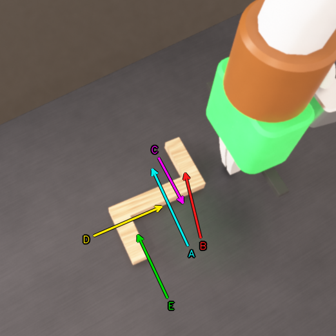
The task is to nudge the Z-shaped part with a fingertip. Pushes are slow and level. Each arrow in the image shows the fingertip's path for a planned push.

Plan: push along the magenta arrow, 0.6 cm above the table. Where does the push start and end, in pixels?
From [158, 158] to [182, 202]

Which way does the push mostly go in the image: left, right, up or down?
down

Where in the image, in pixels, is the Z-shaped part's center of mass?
[157, 197]

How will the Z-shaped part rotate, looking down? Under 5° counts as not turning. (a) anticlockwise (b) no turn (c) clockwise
c
